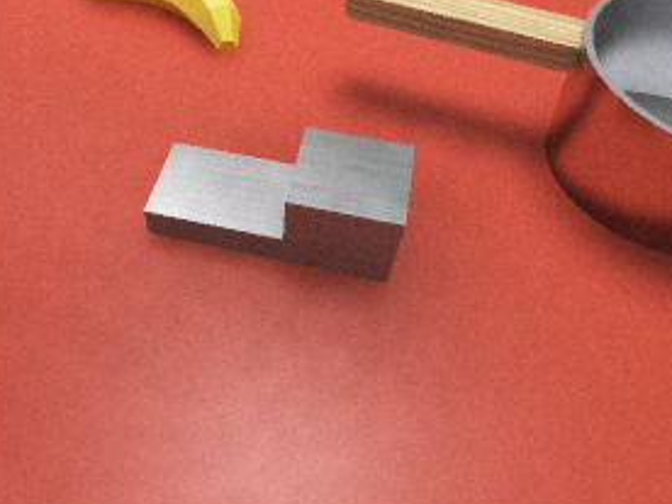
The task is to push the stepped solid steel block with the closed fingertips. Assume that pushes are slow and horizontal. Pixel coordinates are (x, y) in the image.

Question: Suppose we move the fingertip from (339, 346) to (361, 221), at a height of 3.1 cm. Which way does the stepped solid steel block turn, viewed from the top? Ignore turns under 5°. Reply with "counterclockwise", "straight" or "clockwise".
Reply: counterclockwise
